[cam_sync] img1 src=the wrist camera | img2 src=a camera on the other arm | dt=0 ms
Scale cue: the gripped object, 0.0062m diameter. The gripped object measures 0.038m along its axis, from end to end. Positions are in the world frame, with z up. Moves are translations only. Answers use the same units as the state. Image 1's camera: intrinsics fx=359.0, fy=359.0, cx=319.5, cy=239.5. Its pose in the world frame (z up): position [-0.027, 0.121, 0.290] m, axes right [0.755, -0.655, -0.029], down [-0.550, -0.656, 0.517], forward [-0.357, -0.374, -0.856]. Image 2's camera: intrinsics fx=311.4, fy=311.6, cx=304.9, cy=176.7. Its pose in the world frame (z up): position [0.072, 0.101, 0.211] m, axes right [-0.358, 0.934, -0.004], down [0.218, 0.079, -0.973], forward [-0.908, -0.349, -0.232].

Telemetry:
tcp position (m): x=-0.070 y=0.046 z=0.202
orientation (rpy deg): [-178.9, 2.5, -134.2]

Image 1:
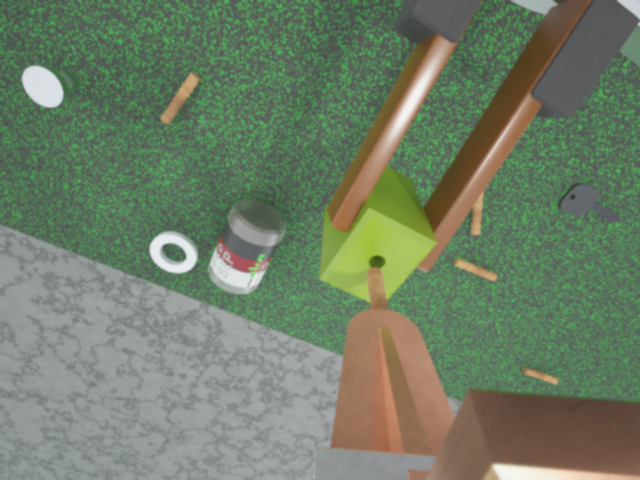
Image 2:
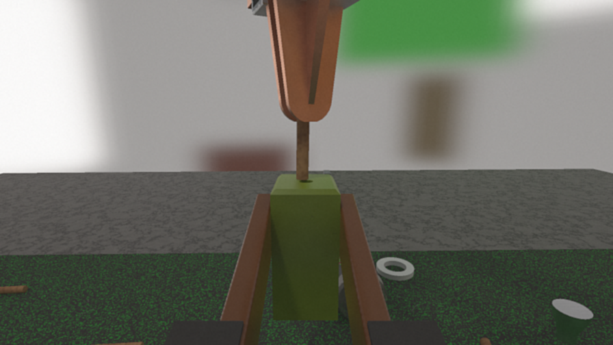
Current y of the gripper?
0.046 m
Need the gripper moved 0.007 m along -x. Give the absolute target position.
x=-0.077 y=0.046 z=0.202
